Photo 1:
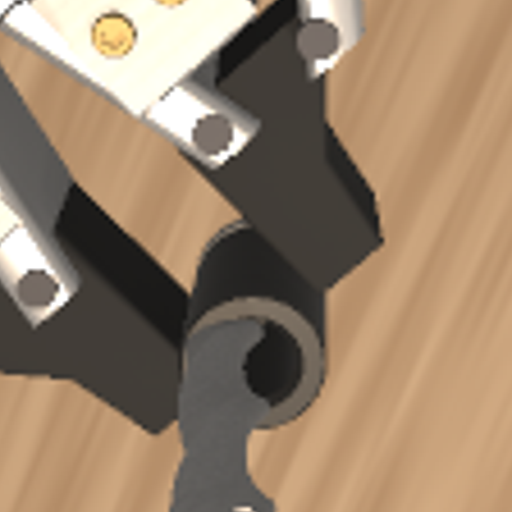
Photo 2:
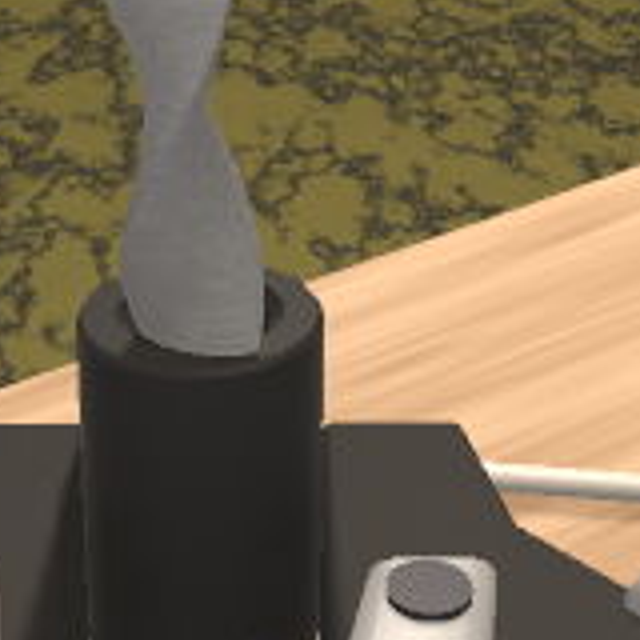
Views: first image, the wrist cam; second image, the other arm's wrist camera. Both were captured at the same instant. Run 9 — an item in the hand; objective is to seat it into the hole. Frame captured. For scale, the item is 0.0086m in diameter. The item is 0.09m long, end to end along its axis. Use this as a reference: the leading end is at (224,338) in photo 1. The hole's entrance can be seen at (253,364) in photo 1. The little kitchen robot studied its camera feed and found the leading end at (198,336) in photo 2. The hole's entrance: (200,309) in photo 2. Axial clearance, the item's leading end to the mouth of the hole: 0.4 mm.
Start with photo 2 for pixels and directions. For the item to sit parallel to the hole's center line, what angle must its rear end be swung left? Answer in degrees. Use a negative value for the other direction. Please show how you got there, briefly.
Leading end at (198,336)
10 mm back along its center line: (183,184)
If it were straight, that would be at (196,183)
The difference has a component of 12.2 px left
At about 17.03 px/mm, that's 12.2 / 17.03 = 0.7 mm
Its rear end leans asin(0.7 / 10) = 4° that way, so its leading end points right
So: -4

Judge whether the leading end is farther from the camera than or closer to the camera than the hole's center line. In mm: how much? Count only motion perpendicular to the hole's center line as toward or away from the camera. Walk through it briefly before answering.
Photo 2: leading end at (198,336), hole at (200,309)
Photo 1: leading end at (224,338), hole at (253,364)
Let g be the gap along the axis, d the offset away from photo 2's camera, and s the offset to the right in photo 2
s ≈ -0.2 mm
In photo 2 it looks -1.6 mm out along the axis: 0.89 g + 0.46 d = -1.6
In photo 1 it looks -3.3 mm across the axis (right is positive): 0.78 d - 0.62 s = -3.3
Solving: g = 0.5 mm, d = -4.4 mm
So: 4.4 mm closer
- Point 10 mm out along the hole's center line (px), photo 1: (249,403)
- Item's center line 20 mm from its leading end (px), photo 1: (223,409)
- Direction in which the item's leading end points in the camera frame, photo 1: [-0.10, -0.23, 0.97]
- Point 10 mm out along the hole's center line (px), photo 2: (198,163)
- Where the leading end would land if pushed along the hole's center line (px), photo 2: (198,342)
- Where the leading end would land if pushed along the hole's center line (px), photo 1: (224,337)

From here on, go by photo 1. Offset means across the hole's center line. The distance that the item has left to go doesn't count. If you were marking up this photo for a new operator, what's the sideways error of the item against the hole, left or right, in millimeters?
Left, 3.4 mm

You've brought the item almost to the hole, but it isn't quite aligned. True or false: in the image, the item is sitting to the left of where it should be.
True
